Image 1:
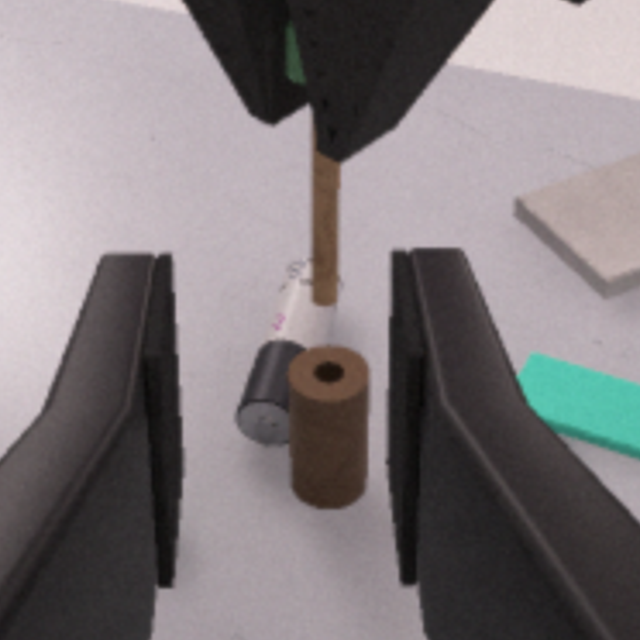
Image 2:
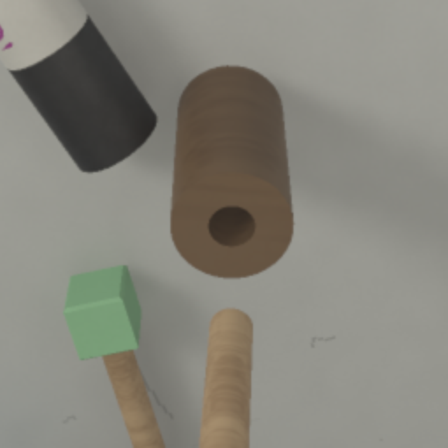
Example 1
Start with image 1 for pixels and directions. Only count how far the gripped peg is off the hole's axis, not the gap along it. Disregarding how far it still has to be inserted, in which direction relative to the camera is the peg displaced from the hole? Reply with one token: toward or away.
toward

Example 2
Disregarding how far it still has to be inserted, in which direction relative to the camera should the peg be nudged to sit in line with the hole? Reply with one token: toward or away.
away

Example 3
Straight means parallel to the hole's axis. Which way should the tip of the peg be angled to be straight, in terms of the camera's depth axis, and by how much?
Away from the camera, 4°

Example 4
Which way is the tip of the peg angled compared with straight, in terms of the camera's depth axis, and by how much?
Toward the camera, 4°

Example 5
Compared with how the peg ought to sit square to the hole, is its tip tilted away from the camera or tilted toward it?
Toward it

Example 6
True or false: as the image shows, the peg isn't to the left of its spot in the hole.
False

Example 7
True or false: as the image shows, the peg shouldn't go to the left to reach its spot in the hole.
True
